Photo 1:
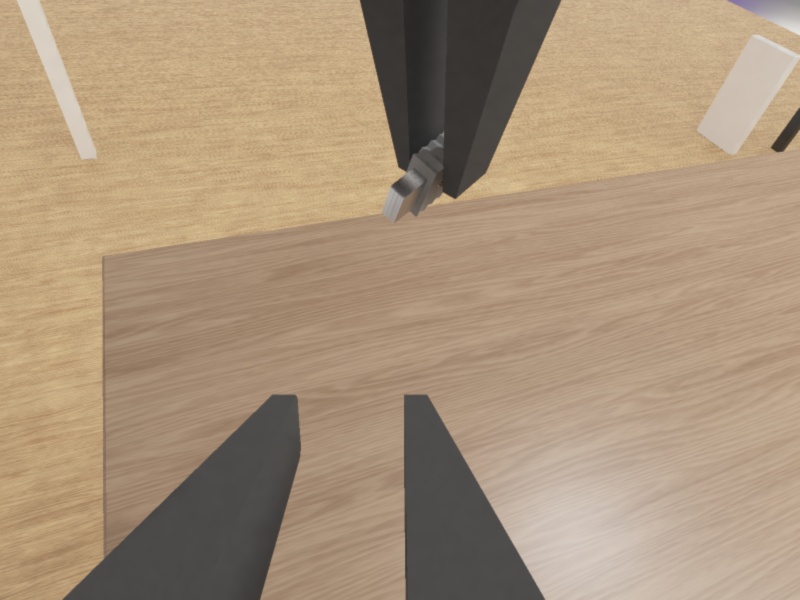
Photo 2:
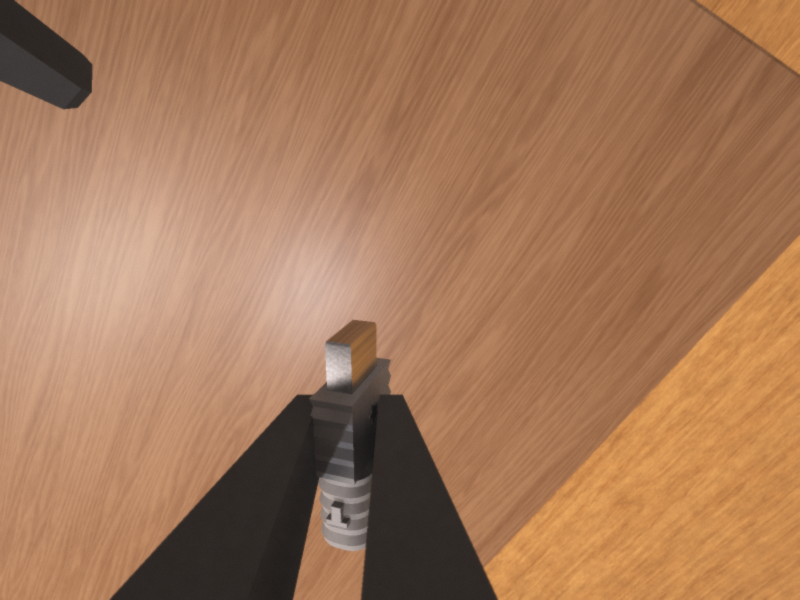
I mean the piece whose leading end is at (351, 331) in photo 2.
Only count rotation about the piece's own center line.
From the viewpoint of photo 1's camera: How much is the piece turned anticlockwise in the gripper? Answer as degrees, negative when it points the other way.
-18.2
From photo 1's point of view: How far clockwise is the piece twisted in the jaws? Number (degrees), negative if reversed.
18.2
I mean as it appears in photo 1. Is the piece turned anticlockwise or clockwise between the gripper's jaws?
Clockwise
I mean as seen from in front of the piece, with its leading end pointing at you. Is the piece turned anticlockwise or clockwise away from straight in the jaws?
Clockwise
